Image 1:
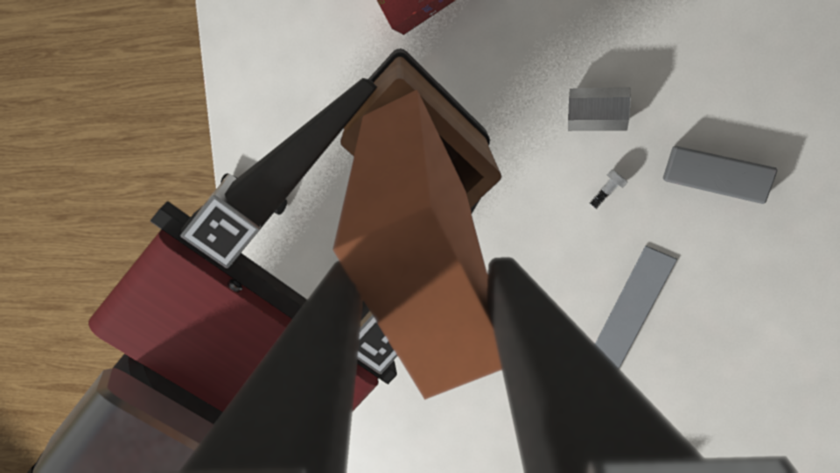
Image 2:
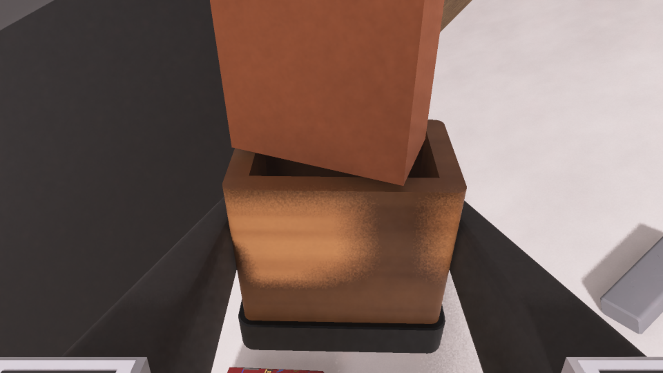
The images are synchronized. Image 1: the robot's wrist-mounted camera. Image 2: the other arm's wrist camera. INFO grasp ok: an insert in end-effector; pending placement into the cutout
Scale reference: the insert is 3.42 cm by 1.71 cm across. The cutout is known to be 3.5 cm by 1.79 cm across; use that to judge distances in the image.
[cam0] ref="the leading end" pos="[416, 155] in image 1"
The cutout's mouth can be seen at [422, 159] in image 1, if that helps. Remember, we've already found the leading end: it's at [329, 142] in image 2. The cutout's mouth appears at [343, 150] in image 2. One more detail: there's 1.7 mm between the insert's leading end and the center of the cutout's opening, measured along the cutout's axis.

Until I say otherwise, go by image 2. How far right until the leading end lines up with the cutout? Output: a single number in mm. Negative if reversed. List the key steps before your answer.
Leading end at [329, 142], cutout at [343, 150]
Gap along the axis ≈ 1.7 mm
Pushed straight in, it lands at [329, 150]
Its miss has a component of 14.0 px left
Scale that way ≈ 5.03 px/mm
Offset = 14.0 / 5.03 = 2.8 mm
So: 2.8

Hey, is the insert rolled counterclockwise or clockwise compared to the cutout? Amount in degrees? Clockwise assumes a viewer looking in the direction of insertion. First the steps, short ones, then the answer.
Across its leading end, its midline runs from [253, 127] to [415, 160]
Matched to the cutout, that would run from [243, 142] to [416, 143]
So it's rolled about 21° clockwise
So: Clockwise, 21 degrees

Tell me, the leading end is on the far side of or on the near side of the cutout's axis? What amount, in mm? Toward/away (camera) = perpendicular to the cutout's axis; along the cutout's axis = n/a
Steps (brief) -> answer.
Image 2: leading end at [329, 142], cutout at [343, 150]
Image 1: leading end at [416, 155], cutout at [422, 159]
Let g be the gap along the axis, d the offset away from image 2's camera, and s the offset to the right in image 2
s ≈ -2.8 mm
In image 2 it looks 1.5 mm out along the axis: 0.85 g + 0.53 d + 0.01 s = 1.5
In image 1 it looks -1.5 mm out along the axis: 0.32 g - 0.62 d + 0.72 s = -1.5
Solving: g = 1.8 mm, d = 0.1 mm
So: Far side, 0.1 mm

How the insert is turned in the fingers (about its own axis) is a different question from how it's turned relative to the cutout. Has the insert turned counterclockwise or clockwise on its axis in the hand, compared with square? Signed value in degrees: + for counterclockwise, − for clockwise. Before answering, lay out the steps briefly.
Across its leading end, its midline runs from [253, 127] to [415, 160]
Square in the fingers, that would run from [276, 113] to [396, 179]
So it's rolled about 25° counterclockwise
So: 25
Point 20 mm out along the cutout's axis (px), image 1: [424, 183]
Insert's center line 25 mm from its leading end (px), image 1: [418, 185]
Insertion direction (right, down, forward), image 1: [-0.02, -0.44, 0.90]
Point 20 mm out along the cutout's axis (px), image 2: [345, 52]
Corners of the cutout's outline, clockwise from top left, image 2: [262, 127], [425, 129], [439, 178], [248, 175]
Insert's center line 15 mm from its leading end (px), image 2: [329, 70]
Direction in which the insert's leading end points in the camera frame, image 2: [0.00, 0.80, 0.60]
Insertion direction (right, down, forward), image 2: [0.00, 0.80, 0.60]
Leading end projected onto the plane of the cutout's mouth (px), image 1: [415, 153]

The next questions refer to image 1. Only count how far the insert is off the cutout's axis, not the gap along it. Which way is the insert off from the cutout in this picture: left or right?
left

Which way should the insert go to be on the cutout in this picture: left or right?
right
